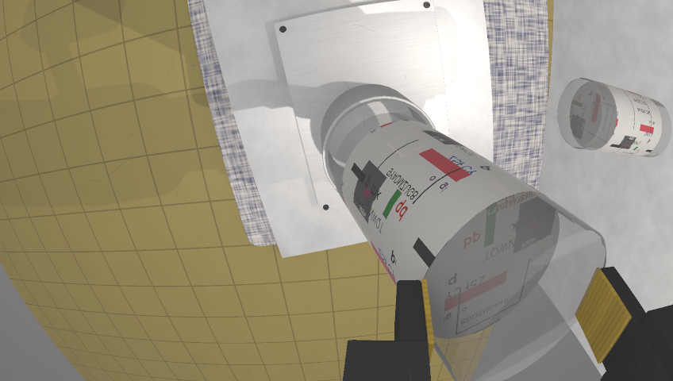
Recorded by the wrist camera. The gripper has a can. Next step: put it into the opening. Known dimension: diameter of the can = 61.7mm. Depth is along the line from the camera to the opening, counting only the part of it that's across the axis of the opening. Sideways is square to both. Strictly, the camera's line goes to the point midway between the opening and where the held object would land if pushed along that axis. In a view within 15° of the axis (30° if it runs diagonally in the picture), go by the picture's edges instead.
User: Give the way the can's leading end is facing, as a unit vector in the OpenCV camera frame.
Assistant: [-0.27, -0.44, 0.86]

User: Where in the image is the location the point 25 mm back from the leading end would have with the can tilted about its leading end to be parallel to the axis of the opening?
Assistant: (394, 184)

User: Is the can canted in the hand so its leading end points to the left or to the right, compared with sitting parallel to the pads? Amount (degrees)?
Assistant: left, 22°

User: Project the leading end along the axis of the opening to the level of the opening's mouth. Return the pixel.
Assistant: (380, 156)

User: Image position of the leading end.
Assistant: (385, 165)

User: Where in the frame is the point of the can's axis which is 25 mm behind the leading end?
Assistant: (404, 183)

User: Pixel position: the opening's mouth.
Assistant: (382, 155)

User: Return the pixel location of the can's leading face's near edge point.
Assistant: (363, 122)

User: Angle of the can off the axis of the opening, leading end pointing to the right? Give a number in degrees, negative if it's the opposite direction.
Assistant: -10

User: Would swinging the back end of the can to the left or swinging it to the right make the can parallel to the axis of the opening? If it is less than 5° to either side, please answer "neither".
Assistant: left

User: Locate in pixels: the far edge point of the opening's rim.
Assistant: (404, 196)

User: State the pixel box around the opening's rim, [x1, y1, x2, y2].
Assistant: [328, 101, 434, 202]
